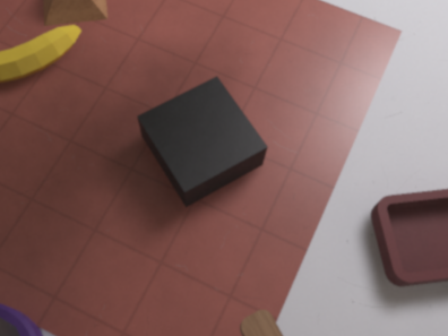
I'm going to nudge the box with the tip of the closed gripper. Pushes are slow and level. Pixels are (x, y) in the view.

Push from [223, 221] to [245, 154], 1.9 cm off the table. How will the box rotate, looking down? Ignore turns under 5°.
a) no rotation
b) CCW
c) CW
b
